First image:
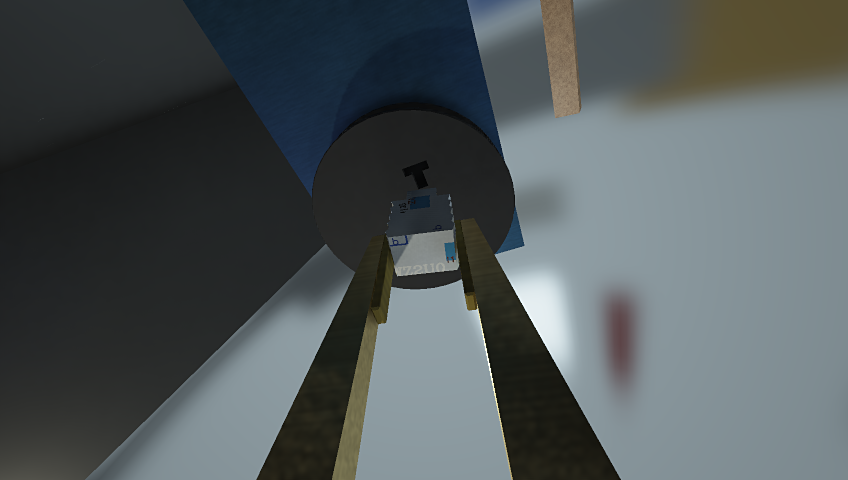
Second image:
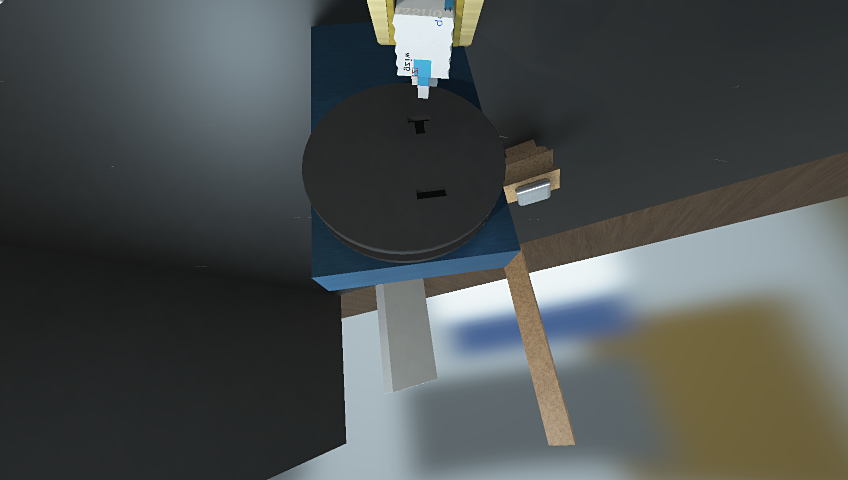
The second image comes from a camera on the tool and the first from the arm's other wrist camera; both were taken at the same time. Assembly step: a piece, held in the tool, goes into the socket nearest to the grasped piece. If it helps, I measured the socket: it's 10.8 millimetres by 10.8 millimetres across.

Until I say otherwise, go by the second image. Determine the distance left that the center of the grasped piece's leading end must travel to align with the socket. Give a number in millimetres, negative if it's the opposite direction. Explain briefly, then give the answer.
Leading end at (424, 89), socket at (419, 124)
Gap along the axis ≈ 21.2 mm
Pushed straight in, it lands at (423, 127)
Its miss has a component of 3.9 px right
Scale that way ≈ 2.12 px/mm
Offset = 3.9 / 2.12 = 1.8 mm
So: 1.8
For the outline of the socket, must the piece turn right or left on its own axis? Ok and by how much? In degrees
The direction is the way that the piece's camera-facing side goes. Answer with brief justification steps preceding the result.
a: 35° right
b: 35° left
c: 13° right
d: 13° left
Across its leading end, its midline runs from (412, 88) to (436, 90)
Matched to the socket, that would run from (412, 90) to (435, 88)
So it's rolled about 13° left
So: c
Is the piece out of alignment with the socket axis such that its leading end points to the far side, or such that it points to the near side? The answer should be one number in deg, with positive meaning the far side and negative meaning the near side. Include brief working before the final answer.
If it were straight, the piece would be seen about 49° from end-on
It's seen about 49° from end-on
Its back end leans 49 - 49 = 0°
So: 0
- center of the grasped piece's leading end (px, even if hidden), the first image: (423, 201)
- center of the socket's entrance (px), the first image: (418, 176)
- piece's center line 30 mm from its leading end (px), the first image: (423, 250)
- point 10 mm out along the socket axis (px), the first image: (418, 186)
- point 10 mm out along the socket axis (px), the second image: (419, 108)
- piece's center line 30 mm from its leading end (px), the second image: (425, 7)
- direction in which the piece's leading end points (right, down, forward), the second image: [-0.01, 0.37, 0.93]
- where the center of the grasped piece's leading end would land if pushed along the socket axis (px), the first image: (423, 178)
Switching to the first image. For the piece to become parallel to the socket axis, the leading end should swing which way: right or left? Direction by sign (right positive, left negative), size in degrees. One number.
0
